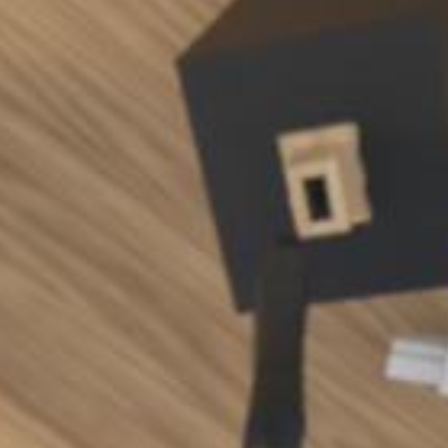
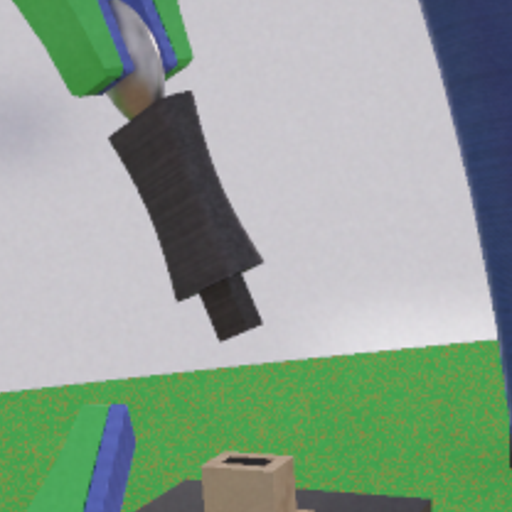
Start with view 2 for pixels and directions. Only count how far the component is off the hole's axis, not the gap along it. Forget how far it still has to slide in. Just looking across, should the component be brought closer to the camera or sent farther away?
closer
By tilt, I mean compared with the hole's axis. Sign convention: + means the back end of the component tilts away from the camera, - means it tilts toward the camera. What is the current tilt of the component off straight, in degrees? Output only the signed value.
+9
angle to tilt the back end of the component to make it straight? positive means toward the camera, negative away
+9°
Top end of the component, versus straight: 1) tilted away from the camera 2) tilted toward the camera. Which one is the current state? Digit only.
1
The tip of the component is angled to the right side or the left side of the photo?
It is angled to the right side.
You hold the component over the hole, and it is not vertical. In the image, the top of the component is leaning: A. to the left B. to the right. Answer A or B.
A
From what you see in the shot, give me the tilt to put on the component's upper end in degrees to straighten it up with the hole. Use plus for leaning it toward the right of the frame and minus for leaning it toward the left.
20°
